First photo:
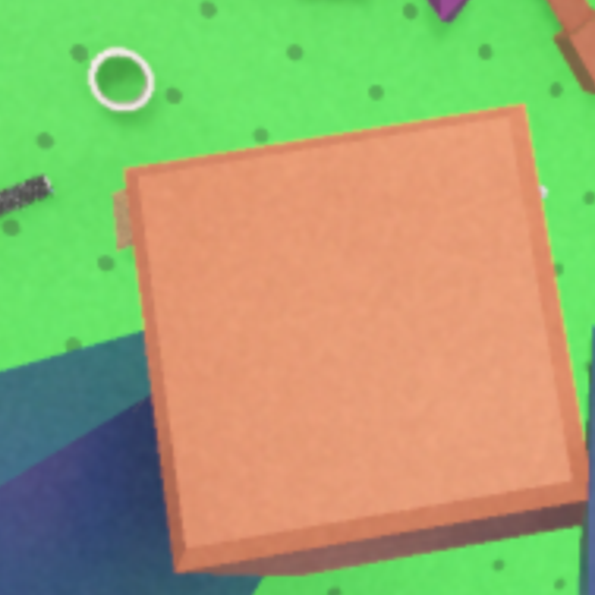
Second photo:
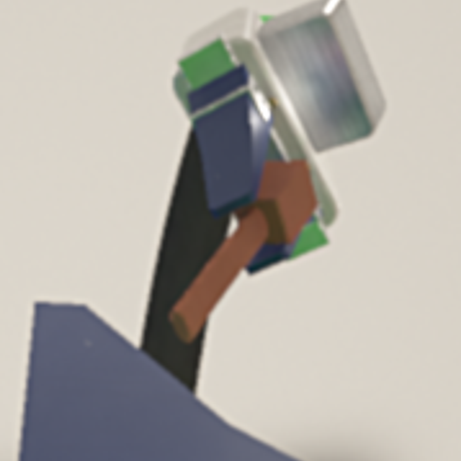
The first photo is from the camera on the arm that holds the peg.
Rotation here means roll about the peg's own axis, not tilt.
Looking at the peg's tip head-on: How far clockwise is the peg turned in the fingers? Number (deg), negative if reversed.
+13
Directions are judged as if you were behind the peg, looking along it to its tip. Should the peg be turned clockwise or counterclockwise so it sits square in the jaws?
clockwise
